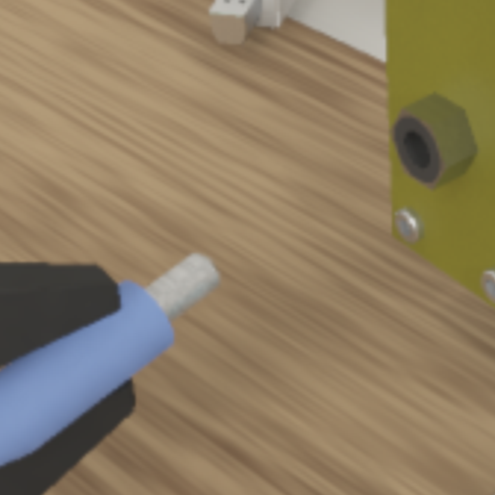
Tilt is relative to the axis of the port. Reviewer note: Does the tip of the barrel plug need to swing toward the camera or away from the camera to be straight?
The tip needs to swing 2° toward the camera.
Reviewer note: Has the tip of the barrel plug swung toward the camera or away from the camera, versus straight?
The tip has swung 2° away from the camera.
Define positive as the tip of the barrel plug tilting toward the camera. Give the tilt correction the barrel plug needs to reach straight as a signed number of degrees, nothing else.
2
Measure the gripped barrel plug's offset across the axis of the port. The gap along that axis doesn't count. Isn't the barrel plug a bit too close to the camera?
Yes
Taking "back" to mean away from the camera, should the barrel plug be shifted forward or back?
back
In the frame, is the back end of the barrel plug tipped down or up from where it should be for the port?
down
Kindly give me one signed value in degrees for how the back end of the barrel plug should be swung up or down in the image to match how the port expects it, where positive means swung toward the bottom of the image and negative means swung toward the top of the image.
-9°
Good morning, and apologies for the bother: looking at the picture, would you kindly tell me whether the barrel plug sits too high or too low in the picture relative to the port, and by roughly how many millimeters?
Too low, by 2 mm
